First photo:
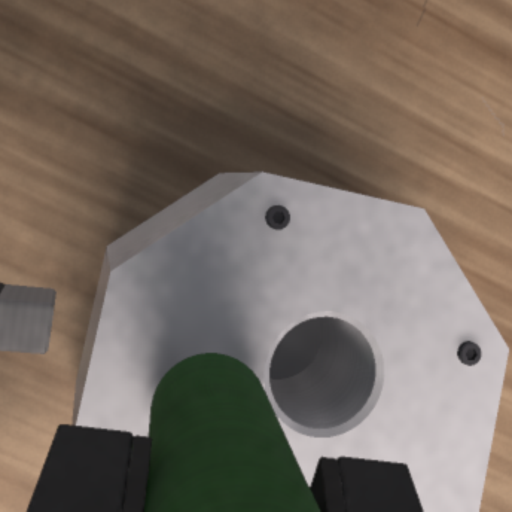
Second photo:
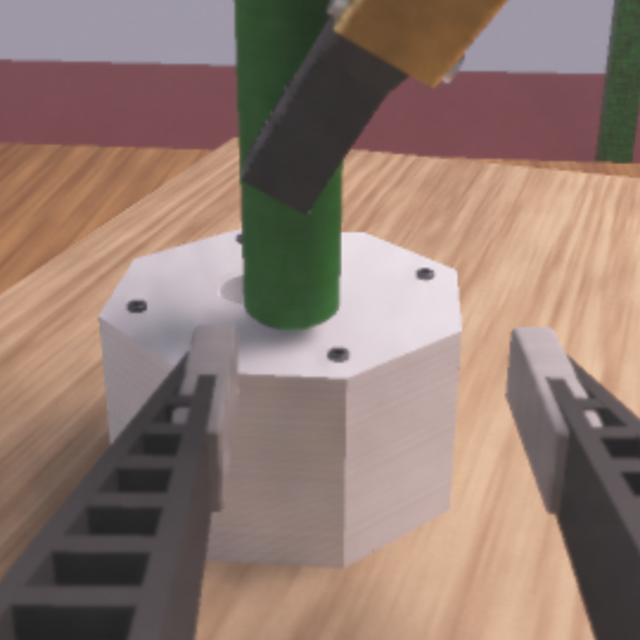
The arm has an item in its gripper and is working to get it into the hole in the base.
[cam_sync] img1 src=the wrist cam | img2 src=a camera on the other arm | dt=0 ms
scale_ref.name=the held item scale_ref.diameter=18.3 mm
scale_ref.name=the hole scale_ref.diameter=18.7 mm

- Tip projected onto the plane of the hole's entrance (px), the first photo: (205, 402)
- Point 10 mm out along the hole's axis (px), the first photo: (346, 392)
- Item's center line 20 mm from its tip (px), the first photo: (217, 459)
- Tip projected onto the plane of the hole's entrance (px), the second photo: (292, 326)
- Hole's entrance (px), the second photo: (264, 285)
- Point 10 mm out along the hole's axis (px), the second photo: (263, 240)
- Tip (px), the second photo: (292, 308)
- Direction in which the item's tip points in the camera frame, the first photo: [-0.08, 0.04, 1.00]
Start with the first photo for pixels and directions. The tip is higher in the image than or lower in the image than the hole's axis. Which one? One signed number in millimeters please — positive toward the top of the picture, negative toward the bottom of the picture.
-3.5
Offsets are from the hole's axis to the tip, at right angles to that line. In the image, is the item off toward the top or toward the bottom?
Bottom
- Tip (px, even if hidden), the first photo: (209, 410)
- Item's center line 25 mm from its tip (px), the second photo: (291, 188)
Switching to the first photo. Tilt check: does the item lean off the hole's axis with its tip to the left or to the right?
Right
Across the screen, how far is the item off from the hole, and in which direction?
20.2 mm to the left
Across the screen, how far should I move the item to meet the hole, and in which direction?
20.2 mm to the right
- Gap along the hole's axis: 3.9 mm
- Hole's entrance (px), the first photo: (325, 374)
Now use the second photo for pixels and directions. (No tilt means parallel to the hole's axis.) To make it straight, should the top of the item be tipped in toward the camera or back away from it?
It should be tipped 5.8 degrees back away from the camera.
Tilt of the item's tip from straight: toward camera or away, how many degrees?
Away, 5.8°
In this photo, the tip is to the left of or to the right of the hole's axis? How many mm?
Right, 5.3 mm
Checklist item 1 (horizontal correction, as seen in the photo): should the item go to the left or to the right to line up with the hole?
Left
